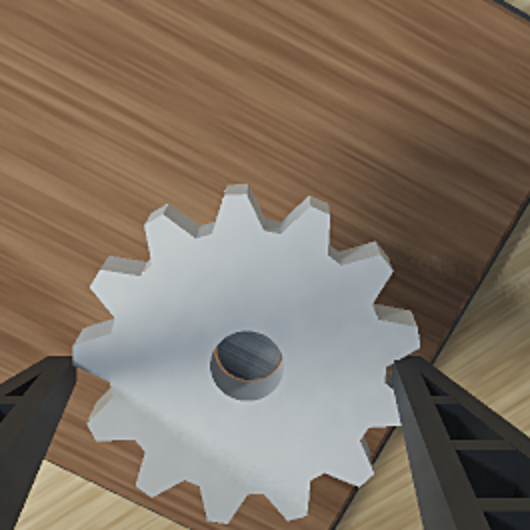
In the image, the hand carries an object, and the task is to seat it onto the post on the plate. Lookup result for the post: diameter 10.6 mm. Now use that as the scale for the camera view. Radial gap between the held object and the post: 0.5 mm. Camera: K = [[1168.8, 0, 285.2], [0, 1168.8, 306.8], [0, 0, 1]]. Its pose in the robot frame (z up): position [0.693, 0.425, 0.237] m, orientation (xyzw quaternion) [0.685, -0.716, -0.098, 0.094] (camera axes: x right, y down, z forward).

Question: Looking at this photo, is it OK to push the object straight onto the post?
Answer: Yes. It's lined up and straight, so guide it straight on.

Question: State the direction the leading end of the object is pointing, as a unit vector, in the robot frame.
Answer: [0.00, 0.00, -1.00]

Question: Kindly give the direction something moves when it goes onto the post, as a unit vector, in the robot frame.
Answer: [0.00, 0.00, -1.00]
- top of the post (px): (248, 349)
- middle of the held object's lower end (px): (248, 348)
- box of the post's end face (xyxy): [216, 318, 280, 379]
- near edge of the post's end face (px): (252, 318)
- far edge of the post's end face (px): (245, 379)
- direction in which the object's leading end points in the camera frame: [0.00, -0.27, 0.96]
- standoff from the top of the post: 0 mm
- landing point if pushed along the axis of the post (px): (248, 347)
